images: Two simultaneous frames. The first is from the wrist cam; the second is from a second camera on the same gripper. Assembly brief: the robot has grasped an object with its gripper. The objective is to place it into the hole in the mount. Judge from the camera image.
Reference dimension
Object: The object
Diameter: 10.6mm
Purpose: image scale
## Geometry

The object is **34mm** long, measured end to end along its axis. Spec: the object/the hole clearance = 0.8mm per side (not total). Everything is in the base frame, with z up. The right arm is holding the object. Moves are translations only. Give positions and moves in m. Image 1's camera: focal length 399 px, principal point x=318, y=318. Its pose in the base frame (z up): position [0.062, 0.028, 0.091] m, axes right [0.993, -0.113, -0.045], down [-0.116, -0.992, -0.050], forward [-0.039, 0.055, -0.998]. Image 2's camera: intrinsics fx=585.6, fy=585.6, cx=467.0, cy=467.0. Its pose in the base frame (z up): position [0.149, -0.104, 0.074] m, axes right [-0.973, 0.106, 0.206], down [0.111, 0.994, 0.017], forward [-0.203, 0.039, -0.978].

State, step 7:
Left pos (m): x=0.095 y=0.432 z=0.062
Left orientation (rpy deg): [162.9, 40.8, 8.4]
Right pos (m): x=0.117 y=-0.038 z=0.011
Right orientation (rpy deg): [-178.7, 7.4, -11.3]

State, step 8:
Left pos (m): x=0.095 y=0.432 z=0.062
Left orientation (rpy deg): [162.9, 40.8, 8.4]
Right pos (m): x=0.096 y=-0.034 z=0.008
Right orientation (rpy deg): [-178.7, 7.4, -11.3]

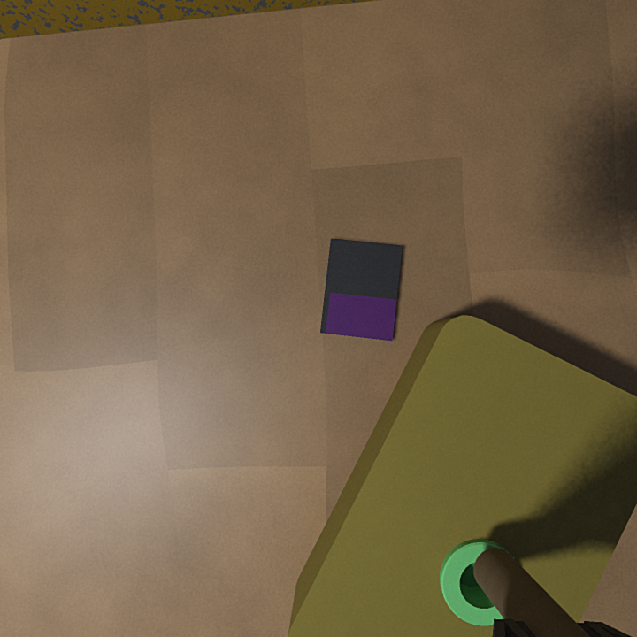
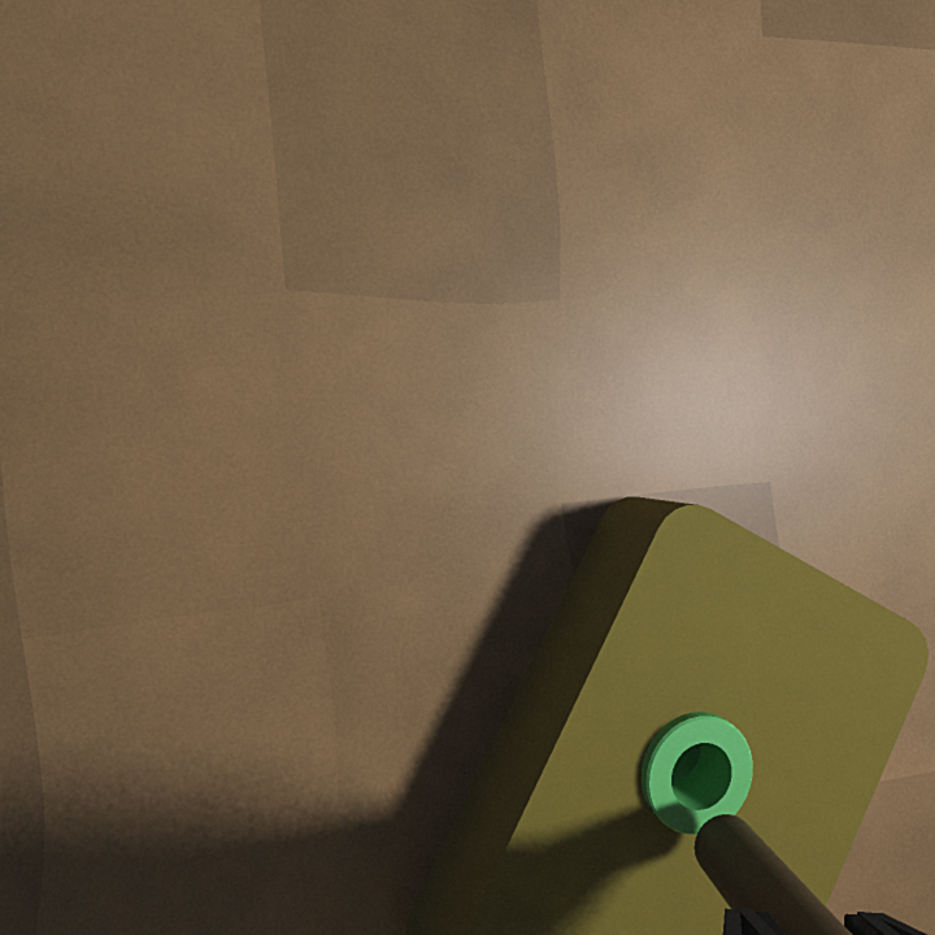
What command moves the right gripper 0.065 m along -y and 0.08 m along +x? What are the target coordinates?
x=0.176 y=-0.099 z=0.008

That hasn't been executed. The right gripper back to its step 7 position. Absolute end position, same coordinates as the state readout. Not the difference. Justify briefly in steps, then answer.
Now at x=0.096 y=-0.034 z=0.008
Move by x=0.021 y=-0.004 z=0.003
x: 0.096 + 0.021 = 0.117
y: -0.034 - 0.004 = -0.038
z: 0.008 + 0.003 = 0.011
Answer: x=0.117 y=-0.038 z=0.011

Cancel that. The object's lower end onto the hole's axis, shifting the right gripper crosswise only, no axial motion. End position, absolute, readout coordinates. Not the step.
x=0.095 y=-0.042 z=0.008
